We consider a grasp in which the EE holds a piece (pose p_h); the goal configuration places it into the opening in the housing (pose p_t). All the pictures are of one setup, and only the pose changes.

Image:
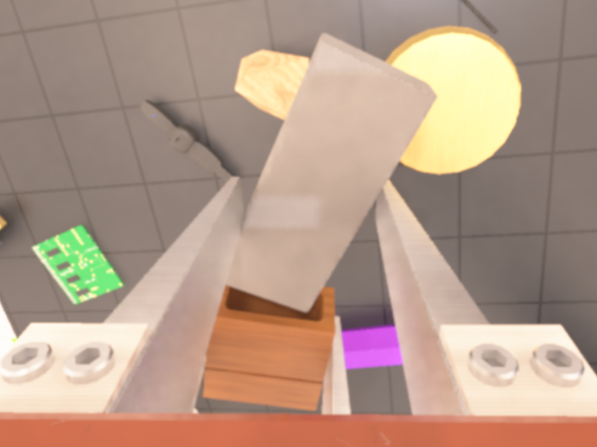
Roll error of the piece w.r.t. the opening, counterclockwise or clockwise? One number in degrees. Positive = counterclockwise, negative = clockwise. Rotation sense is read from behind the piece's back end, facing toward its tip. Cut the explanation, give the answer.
0

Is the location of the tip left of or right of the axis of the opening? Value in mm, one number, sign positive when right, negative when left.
-4

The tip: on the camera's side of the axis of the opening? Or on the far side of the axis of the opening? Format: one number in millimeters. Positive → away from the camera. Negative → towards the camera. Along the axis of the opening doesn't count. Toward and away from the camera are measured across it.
+1
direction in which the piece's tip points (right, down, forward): [-0.41, 0.77, 0.48]

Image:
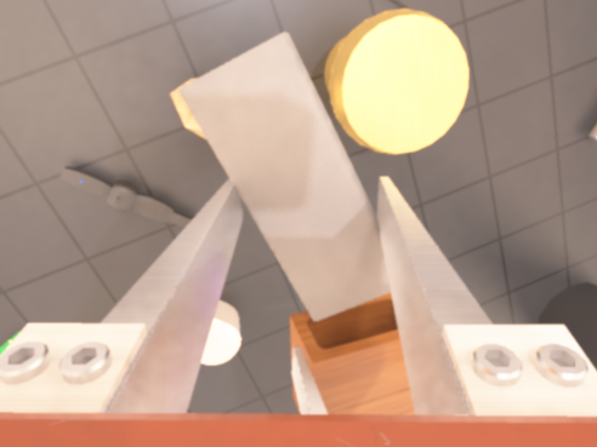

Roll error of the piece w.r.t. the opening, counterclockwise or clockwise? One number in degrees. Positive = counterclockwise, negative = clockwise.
-21

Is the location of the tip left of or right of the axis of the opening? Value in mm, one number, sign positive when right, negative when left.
-1

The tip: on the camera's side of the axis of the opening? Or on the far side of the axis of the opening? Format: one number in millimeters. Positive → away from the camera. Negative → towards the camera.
+2
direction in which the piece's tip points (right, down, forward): [0.44, 0.84, 0.32]

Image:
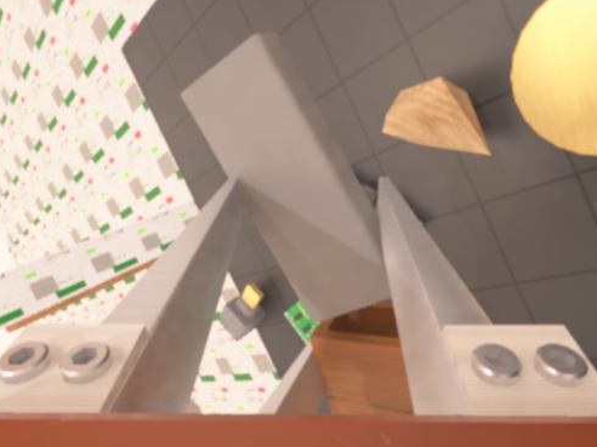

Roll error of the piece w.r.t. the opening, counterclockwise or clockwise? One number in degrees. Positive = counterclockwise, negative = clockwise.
+8

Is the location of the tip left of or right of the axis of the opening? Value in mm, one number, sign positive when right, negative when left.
-4

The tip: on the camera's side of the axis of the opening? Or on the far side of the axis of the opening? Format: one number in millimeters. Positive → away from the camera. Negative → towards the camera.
-2
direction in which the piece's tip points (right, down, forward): [0.49, 0.87, 0.10]

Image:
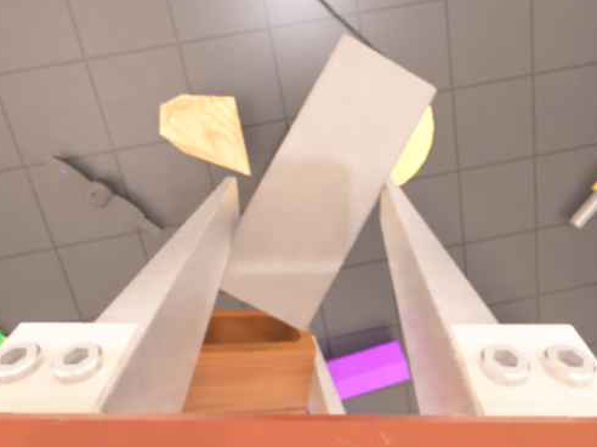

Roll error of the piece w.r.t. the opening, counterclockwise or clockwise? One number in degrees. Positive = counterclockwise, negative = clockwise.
-14

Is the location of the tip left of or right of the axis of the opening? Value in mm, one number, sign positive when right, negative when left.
+2

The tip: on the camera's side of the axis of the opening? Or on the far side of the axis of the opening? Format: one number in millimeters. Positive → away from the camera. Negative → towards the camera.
-10
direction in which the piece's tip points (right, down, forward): [-0.48, 0.88, -0.02]

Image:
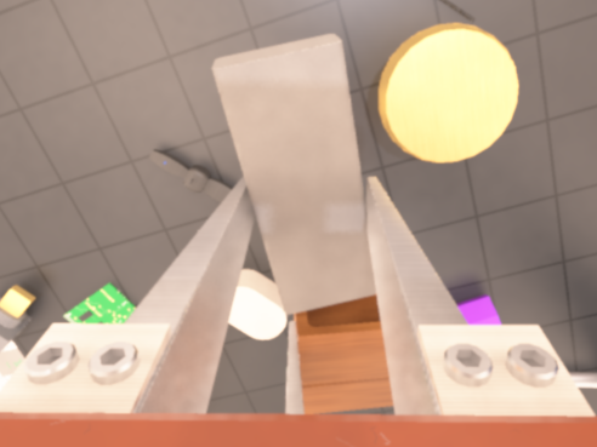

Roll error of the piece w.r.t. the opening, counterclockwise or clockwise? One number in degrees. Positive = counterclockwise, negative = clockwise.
+1

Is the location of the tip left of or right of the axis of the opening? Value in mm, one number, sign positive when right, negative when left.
-8

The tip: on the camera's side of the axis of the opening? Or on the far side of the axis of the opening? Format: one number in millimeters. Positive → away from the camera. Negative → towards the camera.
-7
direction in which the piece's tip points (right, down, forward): [0.18, 0.84, 0.51]

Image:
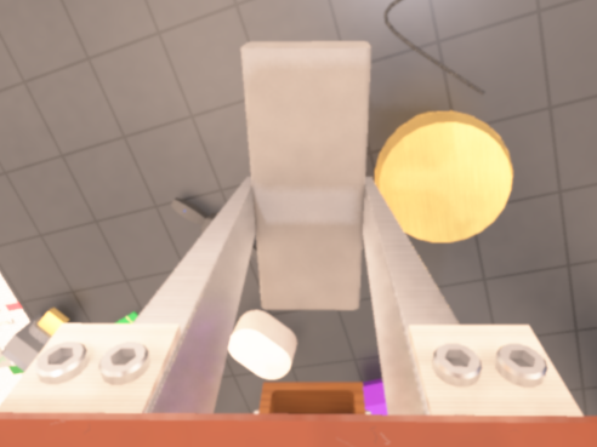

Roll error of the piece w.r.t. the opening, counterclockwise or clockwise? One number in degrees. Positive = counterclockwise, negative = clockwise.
0

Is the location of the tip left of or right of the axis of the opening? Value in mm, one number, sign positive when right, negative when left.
0

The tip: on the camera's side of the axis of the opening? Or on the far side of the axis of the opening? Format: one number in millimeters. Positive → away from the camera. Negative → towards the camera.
0
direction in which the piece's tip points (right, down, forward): [0.01, 0.89, 0.46]

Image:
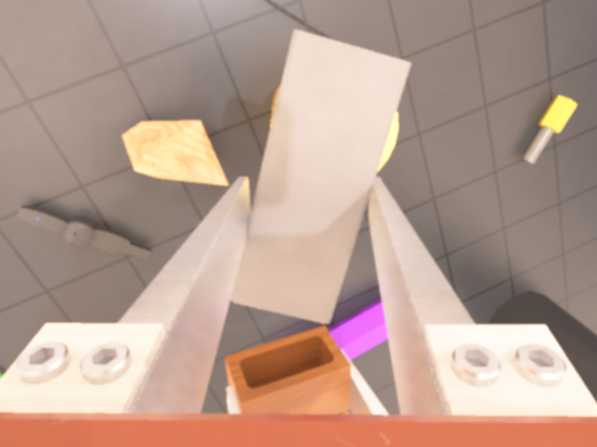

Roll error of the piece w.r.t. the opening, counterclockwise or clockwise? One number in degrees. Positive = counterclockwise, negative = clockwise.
-24

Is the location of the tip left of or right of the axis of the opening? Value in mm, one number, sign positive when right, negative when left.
-1

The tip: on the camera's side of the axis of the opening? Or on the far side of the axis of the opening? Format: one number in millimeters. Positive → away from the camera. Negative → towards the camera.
-7
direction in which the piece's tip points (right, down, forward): [-0.26, 0.92, 0.28]

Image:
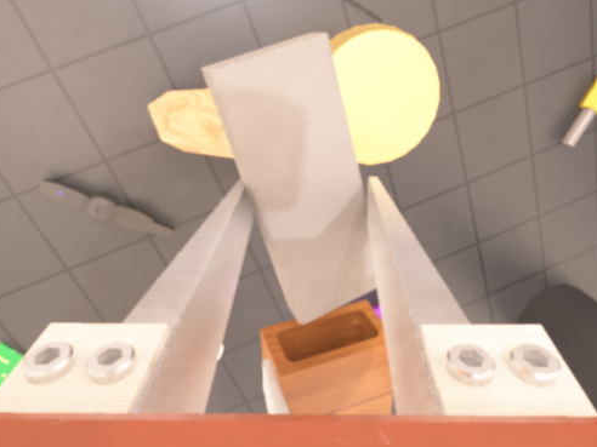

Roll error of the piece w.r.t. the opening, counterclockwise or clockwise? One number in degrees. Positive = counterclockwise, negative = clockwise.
+2

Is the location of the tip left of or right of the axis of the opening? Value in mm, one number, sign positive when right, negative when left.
+3

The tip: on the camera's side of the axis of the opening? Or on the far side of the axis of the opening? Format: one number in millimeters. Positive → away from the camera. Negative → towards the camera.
+5
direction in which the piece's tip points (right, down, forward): [0.25, 0.86, 0.45]
